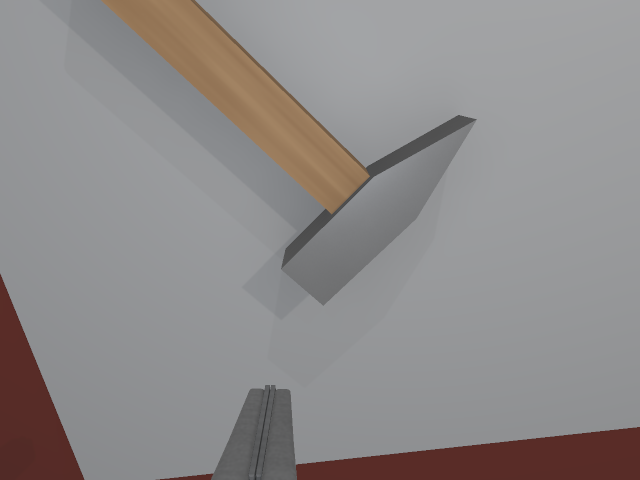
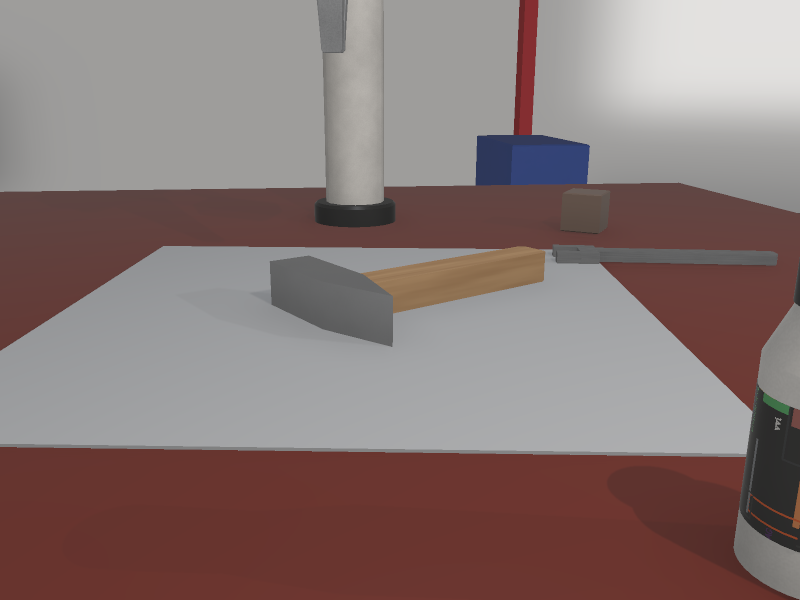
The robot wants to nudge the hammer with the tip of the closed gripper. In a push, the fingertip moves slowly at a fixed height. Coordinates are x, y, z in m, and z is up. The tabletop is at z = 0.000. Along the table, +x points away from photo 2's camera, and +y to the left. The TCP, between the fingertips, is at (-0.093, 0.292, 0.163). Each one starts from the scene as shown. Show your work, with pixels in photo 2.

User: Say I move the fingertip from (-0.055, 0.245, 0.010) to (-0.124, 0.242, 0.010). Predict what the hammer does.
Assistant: Center of mass: (338, 293)
Path: (405, 275) to (411, 302)
Looking along the push, its line passes 0.047 m left of the center of mass.
Pushing on the left turns it clockwise.
Answer: It slides, and turns clockwise by about 40° (seen from above).

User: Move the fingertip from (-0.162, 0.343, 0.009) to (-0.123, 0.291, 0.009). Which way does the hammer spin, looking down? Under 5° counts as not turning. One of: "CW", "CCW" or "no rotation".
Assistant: Center of mass: (338, 293)
Path: (242, 321) to (335, 303)
The line of the push goes through the center of mass.
That leaves almost no lever to turn it.
Answer: no rotation

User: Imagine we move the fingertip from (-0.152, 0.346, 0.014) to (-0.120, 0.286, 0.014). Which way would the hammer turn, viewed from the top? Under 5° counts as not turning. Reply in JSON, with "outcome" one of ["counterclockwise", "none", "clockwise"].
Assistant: Center of mass: (338, 293)
Path: (241, 308) to (343, 294)
The line of the push goes through the center of mass.
That leaves almost no lever to turn it.
Answer: {"outcome": "none"}
